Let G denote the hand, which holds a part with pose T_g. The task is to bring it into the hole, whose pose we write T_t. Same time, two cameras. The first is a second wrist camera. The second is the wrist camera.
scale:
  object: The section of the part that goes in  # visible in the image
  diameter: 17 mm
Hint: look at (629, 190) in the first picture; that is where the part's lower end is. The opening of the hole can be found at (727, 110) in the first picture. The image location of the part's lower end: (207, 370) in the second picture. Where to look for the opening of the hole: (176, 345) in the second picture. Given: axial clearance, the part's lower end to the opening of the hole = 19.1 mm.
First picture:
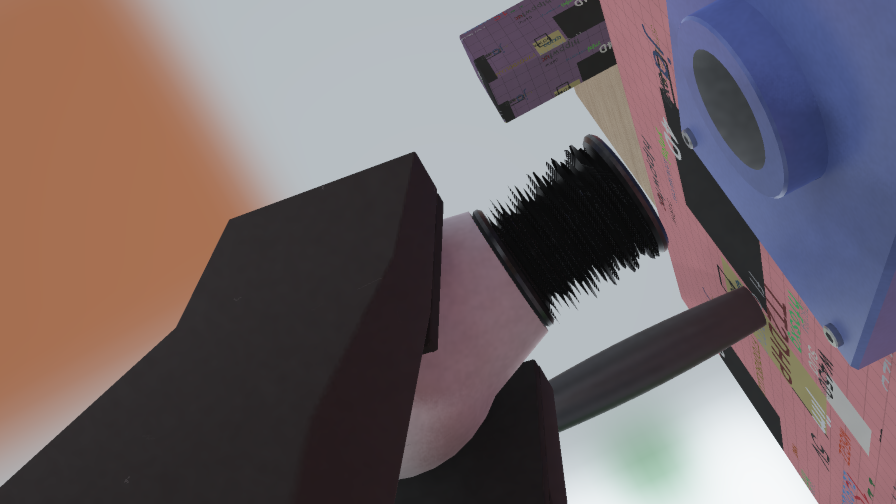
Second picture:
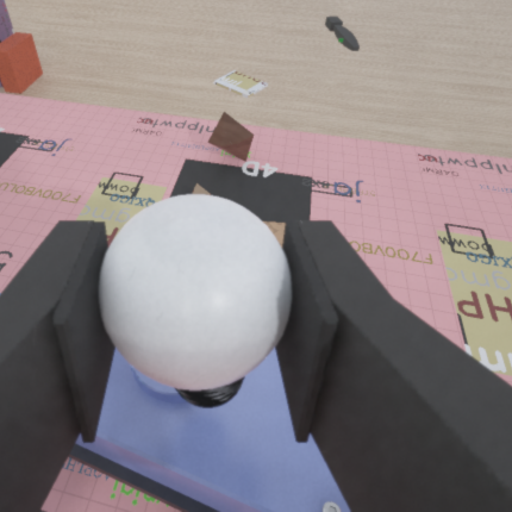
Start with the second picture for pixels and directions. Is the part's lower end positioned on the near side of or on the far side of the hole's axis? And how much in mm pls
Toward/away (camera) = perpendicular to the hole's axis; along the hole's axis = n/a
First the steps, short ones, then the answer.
The second picture: leading end at (207, 370), hole at (176, 345)
The first picture: leading end at (629, 190), hole at (727, 110)
Let g be the gap along the axis, d the offset away from the second picture's camera, and s the offset to the right in the second picture
s ≈ 7.8 mm
In the second picture it looks -5.9 mm out along the axis: 0.45 g + 0.89 d - 0.06 s = -5.9
In the first picture it looks 13.5 mm out along the axis: 0.96 g + 0.22 d - 0.16 s = 13.5
Solving: g = 19.0 mm, d = -15.7 mm
So: 15.7 mm to the near side
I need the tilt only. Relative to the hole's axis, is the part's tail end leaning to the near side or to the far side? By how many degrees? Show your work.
Leading end at (207, 370)
30 mm back along its center line: (197, 305)
If it were straight, that would be at (212, 294)
The difference has a component of 10.1 px to the near side
At about 5.12 px/mm, that's 10.1 / 5.12 = 2.0 mm
Its tail end leans asin(2.0 / 30) = 4° that way, so its leading end points to the far side
So: 4° to the near side
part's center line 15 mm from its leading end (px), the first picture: (522, 261)
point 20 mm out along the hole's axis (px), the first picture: (595, 179)
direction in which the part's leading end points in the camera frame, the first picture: [0.83, -0.56, -0.07]
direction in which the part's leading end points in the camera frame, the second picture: [0.08, 0.64, 0.77]
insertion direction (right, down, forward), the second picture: [0.00, 0.69, 0.73]
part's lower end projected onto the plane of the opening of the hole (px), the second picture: (206, 401)
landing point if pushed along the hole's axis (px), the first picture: (779, 112)
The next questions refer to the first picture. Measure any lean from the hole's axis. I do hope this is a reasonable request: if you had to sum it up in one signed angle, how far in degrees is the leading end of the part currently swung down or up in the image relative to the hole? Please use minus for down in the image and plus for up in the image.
+6°
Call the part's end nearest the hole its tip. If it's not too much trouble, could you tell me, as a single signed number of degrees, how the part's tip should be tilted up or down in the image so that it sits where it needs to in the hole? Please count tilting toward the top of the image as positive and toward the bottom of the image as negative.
-6°
